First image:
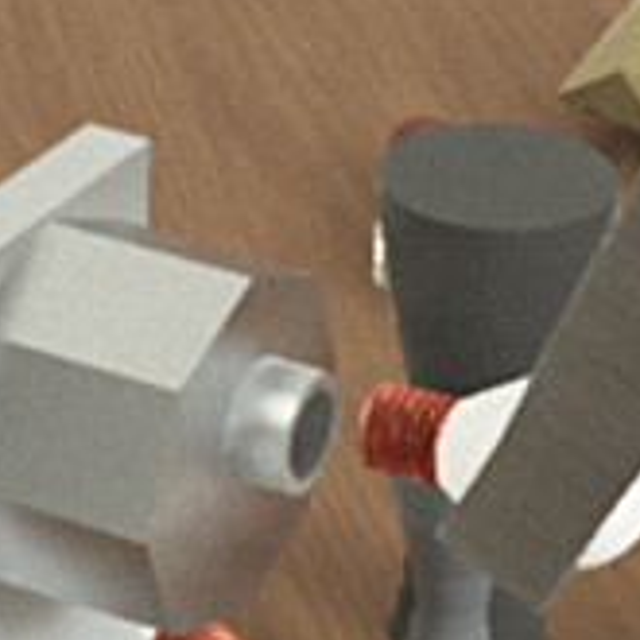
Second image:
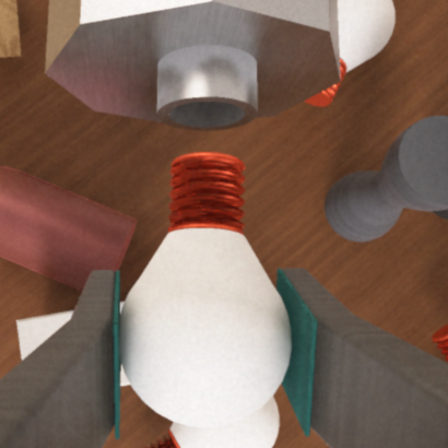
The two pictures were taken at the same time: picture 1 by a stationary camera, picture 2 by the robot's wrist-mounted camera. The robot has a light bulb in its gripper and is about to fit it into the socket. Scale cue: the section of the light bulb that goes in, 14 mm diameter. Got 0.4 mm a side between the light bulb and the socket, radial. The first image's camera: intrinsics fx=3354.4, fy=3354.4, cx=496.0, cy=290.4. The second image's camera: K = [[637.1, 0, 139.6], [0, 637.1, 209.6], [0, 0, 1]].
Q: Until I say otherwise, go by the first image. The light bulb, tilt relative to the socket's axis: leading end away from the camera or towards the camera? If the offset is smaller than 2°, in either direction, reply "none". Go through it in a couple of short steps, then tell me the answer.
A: Leading end at (377, 425)
10 mm back along its center line: (435, 439)
If it were straight, that would be at (436, 442)
The difference has a component of 1.4 px towards the camera
At about 2.33 px/mm, that's 1.4 / 2.33 = 0.6 mm
Its rear end leans asin(0.6 / 10) = 3° that way, so its leading end points away from the camera
Answer: Away
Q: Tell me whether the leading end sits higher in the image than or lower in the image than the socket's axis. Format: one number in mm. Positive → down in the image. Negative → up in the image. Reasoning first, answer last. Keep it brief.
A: Leading end at (377, 425), socket at (311, 434)
Gap along the axis ≈ 11.4 mm
Pushed straight in, it lands at (311, 406)
Its miss has a component of 27.0 px up in the image
Scale that way ≈ 6.47 px/mm
Offset = 27.0 / 6.47 = 4.2 mm
Answer: -4.2
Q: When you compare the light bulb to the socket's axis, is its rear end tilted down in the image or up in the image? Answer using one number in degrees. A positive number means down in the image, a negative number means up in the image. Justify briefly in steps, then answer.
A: Leading end at (377, 425)
10 mm back along its center line: (435, 439)
If it were straight, that would be at (436, 442)
The difference has a component of 2.8 px up in the image
At about 6.58 px/mm, that's 2.8 / 6.58 = 0.4 mm
Its rear end leans asin(0.4 / 10) = 2° that way, so its leading end points down in the image
Answer: -2
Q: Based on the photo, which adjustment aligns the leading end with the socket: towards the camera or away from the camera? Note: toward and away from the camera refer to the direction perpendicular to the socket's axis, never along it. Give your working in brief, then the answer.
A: The first image: leading end at (377, 425), socket at (311, 434)
The second image: leading end at (207, 164), socket at (206, 115)
Let g be the gap along the axis, d the offset away from the first image's camera, and s the offset downward in the first image
s ≈ -4.2 mm
In the first image it looks 9.3 mm out along the axis: 0.92 g + 0.39 d = 9.3
In the second image it looks 0.2 mm across the axis (right is positive): 0.77 d - 0.64 s = 0.2
Solving: g = 11.5 mm, d = -3.2 mm
Answer: Away
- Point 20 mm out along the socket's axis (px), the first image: (427, 468)
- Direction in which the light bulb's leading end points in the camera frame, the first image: [-0.89, -0.20, 0.40]
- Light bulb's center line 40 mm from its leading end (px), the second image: (202, 387)
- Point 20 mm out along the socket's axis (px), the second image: (206, 214)
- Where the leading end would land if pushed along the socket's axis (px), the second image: (207, 105)
